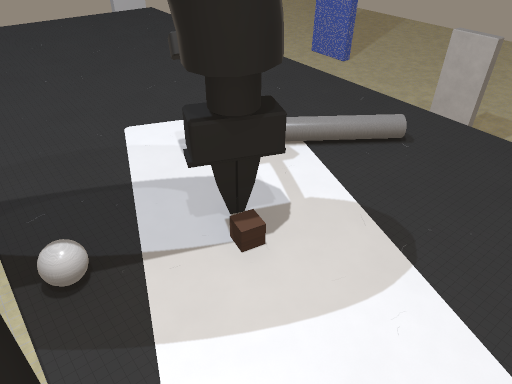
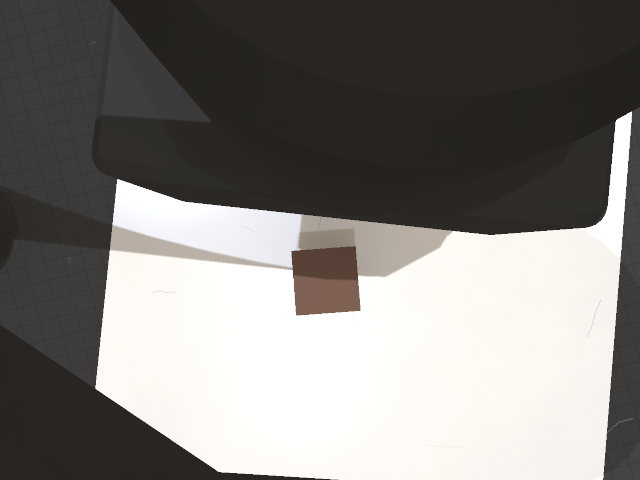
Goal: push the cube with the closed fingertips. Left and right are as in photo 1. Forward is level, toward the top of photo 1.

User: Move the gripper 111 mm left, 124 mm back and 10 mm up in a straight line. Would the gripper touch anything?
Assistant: No
